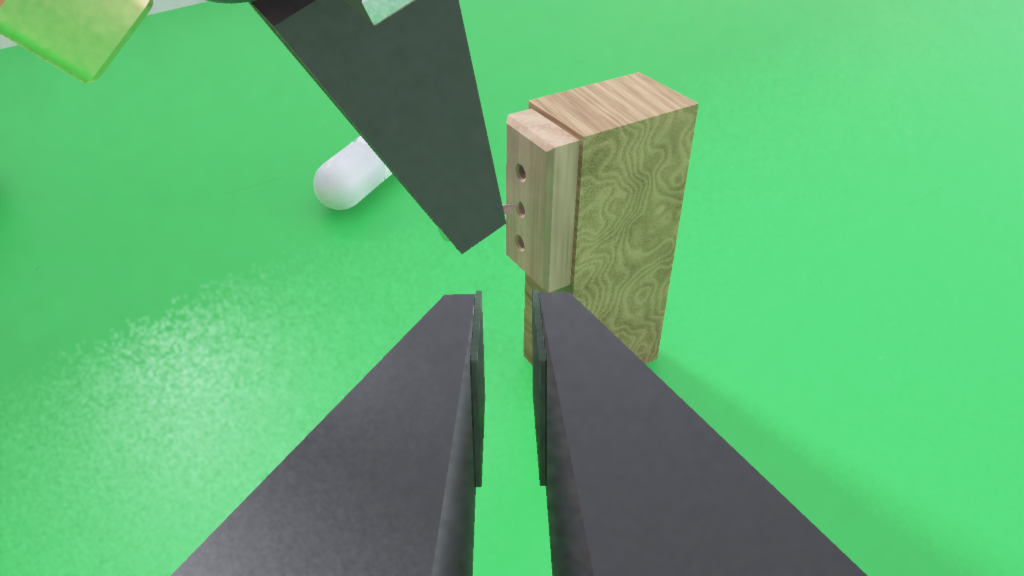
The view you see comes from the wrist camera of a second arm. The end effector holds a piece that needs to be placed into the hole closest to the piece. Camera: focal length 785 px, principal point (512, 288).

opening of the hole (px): (520, 208)
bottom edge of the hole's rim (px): (522, 215)
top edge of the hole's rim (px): (517, 202)
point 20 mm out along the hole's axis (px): (469, 225)
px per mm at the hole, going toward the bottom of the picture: 2.9
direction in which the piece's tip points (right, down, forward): [0.82, -0.33, 0.46]
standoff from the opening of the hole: 1.2 mm
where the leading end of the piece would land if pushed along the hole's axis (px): (521, 203)

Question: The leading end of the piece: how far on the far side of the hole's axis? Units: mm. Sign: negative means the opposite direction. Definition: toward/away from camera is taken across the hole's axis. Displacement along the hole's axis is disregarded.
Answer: -1.9
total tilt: 3°
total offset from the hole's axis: 2.5 mm
